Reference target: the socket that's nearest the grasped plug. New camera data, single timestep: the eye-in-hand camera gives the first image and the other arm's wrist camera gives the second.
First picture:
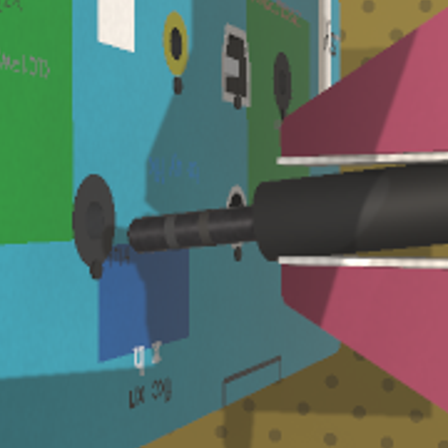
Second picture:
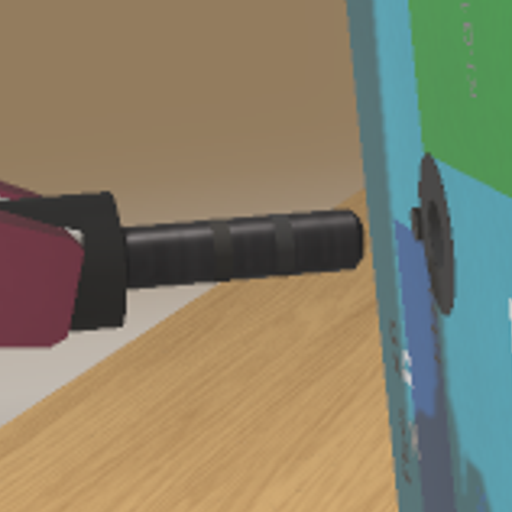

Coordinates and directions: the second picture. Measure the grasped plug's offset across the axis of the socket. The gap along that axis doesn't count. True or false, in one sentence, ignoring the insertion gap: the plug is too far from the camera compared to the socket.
True, it is too far from the camera.
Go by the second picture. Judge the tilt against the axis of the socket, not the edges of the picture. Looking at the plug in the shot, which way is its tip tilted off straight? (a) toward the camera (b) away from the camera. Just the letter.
b
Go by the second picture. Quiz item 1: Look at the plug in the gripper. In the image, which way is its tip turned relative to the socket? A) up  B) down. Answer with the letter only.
B
